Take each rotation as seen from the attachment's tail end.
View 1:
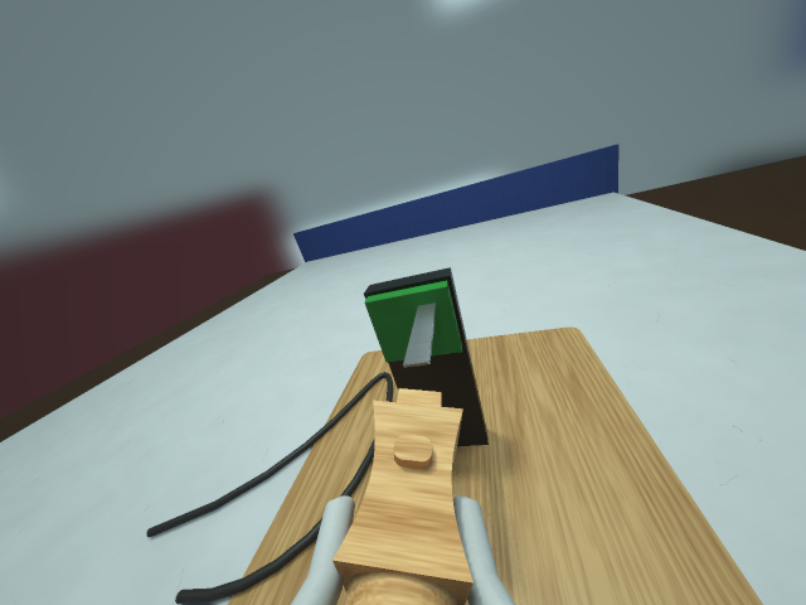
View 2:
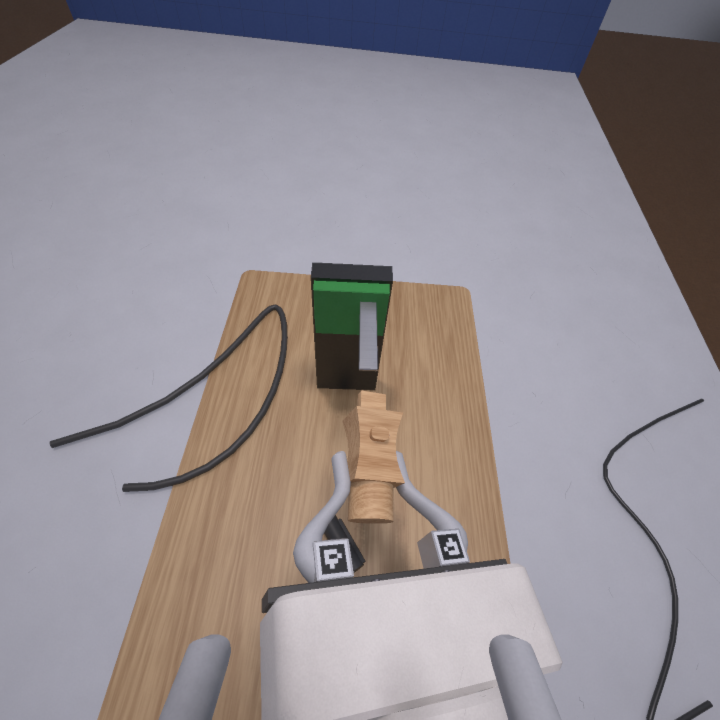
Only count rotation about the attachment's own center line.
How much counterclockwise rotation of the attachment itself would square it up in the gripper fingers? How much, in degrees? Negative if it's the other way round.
-0.7
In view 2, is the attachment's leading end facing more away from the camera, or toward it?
away
